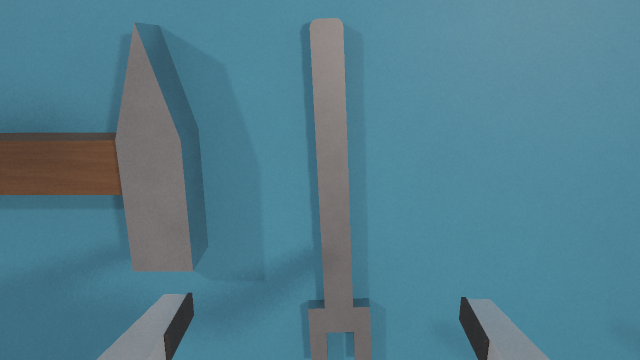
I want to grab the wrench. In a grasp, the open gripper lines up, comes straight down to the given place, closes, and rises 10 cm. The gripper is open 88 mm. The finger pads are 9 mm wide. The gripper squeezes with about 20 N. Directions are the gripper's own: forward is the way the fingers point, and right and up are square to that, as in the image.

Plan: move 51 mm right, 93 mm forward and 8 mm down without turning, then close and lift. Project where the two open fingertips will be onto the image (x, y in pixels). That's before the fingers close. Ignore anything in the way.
[339, 224] and [506, 226]

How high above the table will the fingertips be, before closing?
7 mm

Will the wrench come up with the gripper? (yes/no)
no

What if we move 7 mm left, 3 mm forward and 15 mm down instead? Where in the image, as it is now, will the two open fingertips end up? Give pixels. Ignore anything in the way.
[179, 337] and [432, 341]
